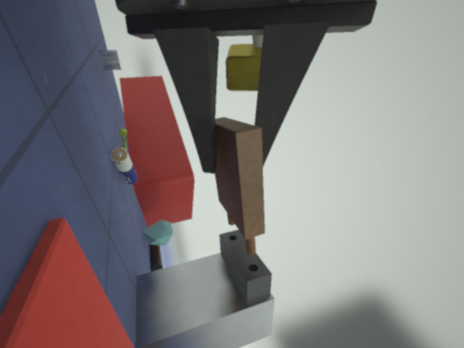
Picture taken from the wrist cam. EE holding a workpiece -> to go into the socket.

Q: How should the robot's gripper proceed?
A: Swing the workpiece's rear end 4° right and 3° farther from the camera, pivoting on its tip. Move the workpiece 0.7 mm right and 2.0 mm closer to the camera. Then push it straight in.
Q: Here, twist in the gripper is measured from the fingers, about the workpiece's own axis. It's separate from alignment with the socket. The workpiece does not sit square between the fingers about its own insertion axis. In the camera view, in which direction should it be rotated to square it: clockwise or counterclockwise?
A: Clockwise
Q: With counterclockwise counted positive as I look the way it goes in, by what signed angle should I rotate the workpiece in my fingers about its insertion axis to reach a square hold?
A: -27°
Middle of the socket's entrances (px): (242, 251)
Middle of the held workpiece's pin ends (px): (240, 236)
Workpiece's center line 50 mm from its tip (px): (232, 158)
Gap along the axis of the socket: 9.8 mm
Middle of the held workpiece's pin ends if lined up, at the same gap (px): (241, 238)
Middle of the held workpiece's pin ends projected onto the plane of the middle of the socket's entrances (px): (240, 249)
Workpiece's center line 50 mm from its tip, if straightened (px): (239, 156)
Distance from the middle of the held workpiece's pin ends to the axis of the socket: 2.1 mm
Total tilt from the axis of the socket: 5°
